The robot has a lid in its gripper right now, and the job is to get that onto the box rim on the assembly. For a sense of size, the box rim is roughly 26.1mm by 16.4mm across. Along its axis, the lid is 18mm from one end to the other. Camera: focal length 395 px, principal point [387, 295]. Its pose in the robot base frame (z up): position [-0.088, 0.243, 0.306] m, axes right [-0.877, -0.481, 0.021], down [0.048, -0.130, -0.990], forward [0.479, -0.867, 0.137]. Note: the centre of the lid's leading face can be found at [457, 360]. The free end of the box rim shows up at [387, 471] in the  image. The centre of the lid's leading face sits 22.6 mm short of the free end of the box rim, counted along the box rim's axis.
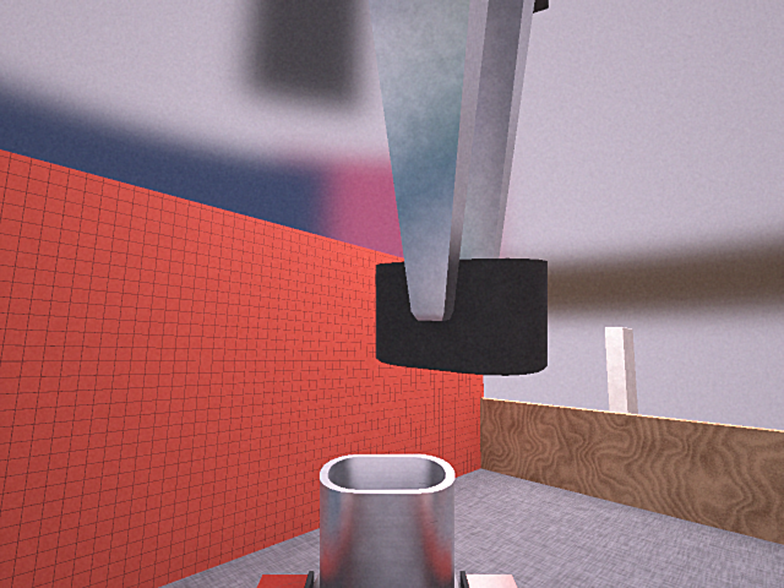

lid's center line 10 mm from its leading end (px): [457, 306]
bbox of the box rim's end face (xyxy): [319, 454, 454, 492]
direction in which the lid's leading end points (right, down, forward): [0.00, 1.00, 0.01]
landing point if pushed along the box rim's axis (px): [456, 483]
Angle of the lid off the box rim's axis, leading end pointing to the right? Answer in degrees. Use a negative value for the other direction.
0
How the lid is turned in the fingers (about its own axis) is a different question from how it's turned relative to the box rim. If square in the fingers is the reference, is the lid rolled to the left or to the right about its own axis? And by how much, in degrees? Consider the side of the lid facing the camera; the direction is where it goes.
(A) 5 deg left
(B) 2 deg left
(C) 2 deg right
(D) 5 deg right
B
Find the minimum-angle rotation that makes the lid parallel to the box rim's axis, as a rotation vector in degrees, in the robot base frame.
[0, 0, 0]
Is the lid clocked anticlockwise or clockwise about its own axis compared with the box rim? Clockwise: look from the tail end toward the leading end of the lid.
clockwise
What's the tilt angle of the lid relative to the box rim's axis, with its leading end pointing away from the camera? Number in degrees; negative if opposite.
0
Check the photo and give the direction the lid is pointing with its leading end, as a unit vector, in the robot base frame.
[0.05, -0.14, -0.99]
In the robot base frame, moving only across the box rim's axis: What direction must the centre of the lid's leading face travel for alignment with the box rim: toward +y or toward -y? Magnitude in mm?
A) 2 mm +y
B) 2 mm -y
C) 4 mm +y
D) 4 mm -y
A
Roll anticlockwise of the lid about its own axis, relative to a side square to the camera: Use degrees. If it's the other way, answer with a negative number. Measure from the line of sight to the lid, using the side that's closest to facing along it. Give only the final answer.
-21
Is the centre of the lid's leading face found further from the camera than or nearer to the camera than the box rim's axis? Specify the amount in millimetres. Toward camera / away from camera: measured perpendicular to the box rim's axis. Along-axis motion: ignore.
nearer, 4 mm
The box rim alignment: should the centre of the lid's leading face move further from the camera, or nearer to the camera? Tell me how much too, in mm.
further, 4 mm
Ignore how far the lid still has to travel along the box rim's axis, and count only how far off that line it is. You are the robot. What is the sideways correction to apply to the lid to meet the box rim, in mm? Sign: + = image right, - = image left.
-13 mm
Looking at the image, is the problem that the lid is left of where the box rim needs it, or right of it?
It's right of it.
